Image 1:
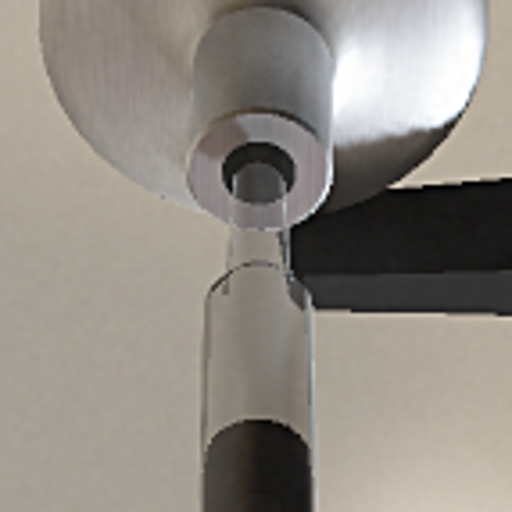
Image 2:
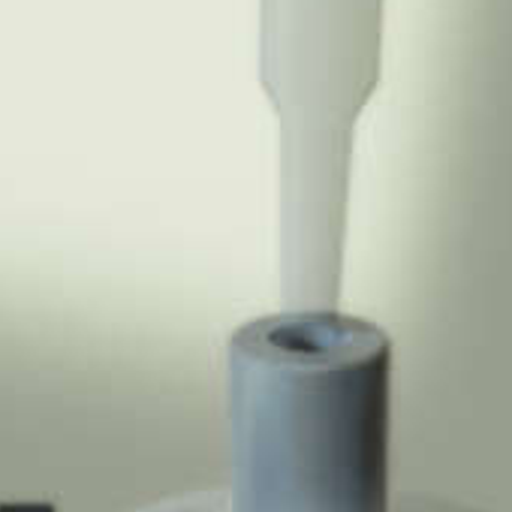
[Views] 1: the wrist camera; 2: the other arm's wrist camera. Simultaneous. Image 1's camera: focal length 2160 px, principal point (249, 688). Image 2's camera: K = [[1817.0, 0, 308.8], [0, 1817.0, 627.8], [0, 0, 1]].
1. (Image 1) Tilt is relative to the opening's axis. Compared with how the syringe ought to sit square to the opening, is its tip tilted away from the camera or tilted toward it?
Away from the camera
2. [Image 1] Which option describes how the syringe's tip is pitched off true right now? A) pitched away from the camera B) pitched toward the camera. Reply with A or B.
A
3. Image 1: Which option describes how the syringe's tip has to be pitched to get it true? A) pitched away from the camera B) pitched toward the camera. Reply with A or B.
B
